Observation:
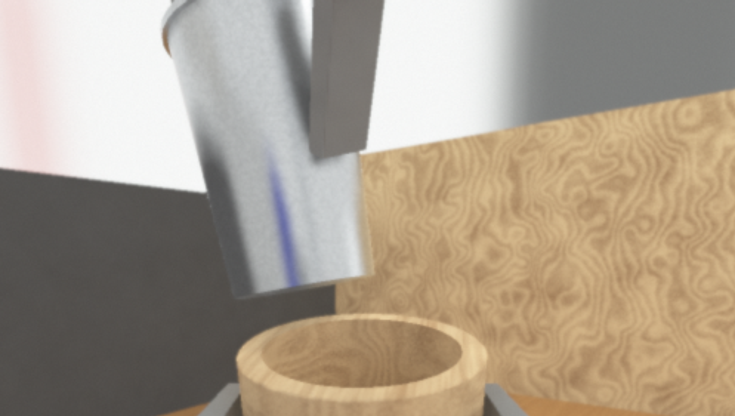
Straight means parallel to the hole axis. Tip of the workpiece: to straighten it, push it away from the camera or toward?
Away
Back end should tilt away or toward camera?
toward
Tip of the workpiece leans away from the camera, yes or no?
No
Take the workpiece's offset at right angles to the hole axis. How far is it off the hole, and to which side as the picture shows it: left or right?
16.0 mm to the left
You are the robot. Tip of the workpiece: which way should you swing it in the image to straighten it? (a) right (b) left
b
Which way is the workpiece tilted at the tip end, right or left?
Right
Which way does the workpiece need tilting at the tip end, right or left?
Left
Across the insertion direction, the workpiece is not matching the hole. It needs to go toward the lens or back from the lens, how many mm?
Toward the lens, 16.9 mm.
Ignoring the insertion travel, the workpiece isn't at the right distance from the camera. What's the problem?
It's too far from the camera.
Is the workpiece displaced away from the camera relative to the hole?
Yes
